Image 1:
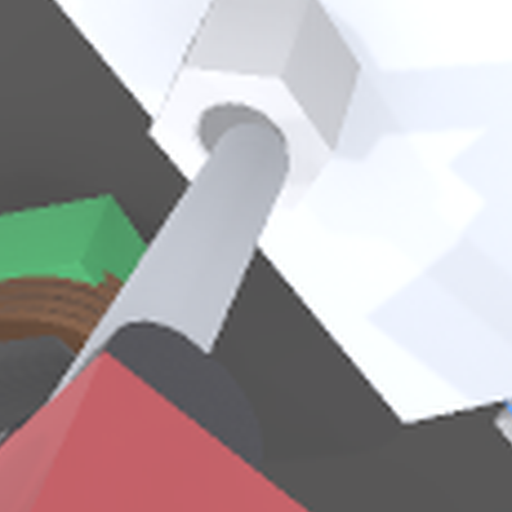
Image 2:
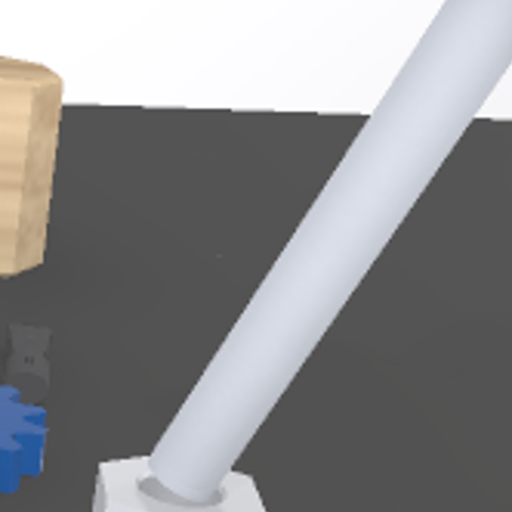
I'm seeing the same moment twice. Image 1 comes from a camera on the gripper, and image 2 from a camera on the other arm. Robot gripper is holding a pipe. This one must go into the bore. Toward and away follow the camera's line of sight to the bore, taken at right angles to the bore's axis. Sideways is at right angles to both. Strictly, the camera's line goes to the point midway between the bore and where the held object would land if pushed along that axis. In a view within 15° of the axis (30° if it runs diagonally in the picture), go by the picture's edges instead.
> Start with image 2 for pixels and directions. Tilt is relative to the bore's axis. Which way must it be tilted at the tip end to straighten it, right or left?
right
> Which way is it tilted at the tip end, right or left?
left
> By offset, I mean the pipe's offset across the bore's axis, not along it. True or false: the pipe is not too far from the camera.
True
